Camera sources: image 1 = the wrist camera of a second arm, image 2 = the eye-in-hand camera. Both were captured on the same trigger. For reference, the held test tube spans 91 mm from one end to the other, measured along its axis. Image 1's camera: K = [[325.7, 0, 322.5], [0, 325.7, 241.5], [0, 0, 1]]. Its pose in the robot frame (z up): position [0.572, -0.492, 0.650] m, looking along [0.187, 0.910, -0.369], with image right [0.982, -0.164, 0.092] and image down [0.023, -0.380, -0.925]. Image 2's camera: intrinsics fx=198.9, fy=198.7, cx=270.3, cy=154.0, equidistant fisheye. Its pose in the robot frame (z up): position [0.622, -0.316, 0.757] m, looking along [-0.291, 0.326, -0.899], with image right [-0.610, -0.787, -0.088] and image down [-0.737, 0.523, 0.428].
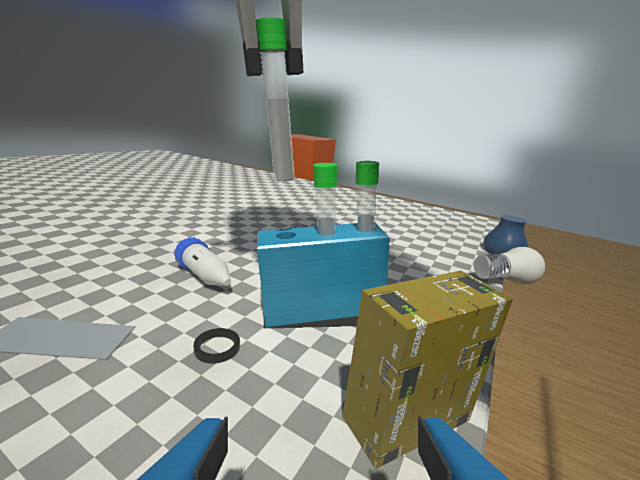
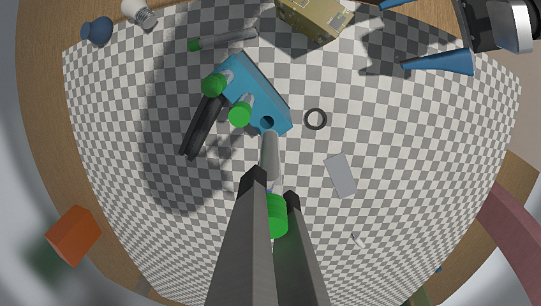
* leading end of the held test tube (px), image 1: [284, 179]
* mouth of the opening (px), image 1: [286, 235]
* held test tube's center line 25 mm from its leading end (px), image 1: [280, 141]
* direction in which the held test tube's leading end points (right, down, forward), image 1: [0.04, 0.92, 0.39]
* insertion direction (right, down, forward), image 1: [0.02, 0.92, 0.39]
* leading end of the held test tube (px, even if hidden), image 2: [270, 136]
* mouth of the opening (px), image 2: [266, 122]
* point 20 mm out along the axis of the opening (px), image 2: [266, 130]
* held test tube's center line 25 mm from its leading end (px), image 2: [269, 151]
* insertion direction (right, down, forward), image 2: [0.02, -0.51, 0.86]
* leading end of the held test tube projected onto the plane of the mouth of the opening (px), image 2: [270, 117]
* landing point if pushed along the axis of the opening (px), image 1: [288, 238]

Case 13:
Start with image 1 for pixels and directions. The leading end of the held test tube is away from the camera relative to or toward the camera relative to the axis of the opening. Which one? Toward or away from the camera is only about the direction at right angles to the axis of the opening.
toward

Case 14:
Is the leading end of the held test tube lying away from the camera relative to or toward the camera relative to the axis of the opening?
toward

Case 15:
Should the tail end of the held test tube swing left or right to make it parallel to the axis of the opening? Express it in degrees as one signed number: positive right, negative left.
+1

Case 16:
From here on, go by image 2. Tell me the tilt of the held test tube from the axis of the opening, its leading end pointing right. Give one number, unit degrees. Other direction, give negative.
-1

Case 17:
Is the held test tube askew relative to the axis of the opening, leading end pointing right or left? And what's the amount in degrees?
left, 1 degree

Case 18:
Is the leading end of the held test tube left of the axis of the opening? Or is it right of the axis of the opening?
right

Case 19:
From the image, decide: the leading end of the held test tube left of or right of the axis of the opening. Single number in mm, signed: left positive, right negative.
-3.6
